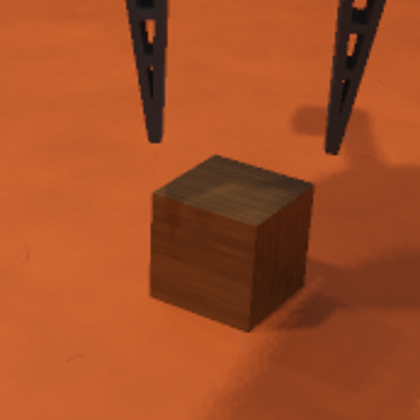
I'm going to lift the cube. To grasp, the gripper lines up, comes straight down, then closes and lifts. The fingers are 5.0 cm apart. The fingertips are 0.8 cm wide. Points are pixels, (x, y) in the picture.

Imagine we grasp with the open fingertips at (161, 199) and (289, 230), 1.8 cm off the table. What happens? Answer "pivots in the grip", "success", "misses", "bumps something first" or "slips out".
bumps something first
